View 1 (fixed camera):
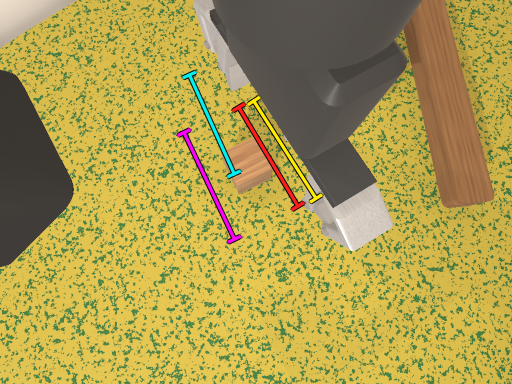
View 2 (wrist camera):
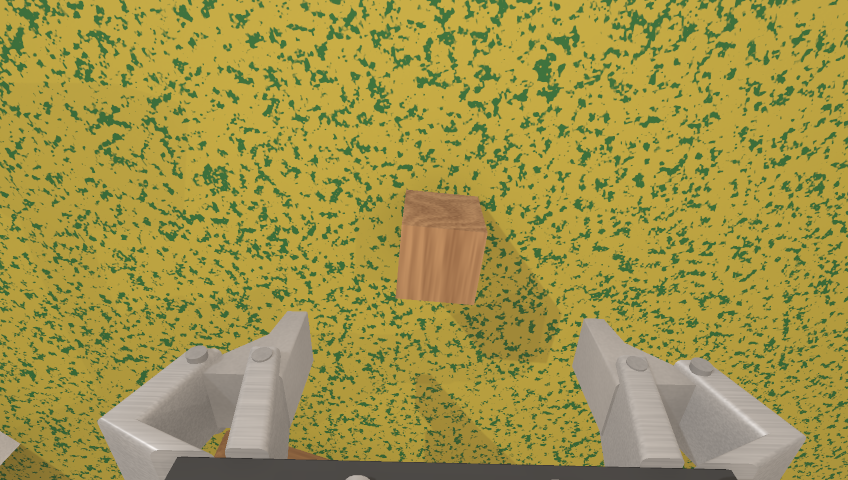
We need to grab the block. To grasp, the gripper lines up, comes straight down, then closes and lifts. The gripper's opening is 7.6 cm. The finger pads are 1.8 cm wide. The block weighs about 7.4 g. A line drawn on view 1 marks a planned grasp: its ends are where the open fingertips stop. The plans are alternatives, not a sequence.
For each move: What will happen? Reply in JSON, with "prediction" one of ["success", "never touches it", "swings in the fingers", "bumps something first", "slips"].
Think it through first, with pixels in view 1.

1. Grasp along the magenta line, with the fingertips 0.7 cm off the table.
Open fingertips: (184, 132) and (234, 239)
Way in: clear.
Between the pads: nothing. They close 0.6 cm to the side of it.
Answer: {"prediction": "never touches it"}

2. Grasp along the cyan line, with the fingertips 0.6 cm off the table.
Open fingertips: (189, 74) and (234, 173)
Way in: a finger hits the block at (250, 167).
Answer: {"prediction": "bumps something first"}

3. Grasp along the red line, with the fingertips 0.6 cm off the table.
Open fingertips: (238, 107) and (297, 206)
Way in: clear.
The fingers overlap it by 1.8 cm from their tips.
Width at the pads: 2.1 cm
Once gripped, the pads press on it head-on.
Weight: about 7.4 g
Center of mass: (247, 166), 1.0 cm horizontally from the middle of where it's gripped
The pads can hold that.
Answer: {"prediction": "success"}
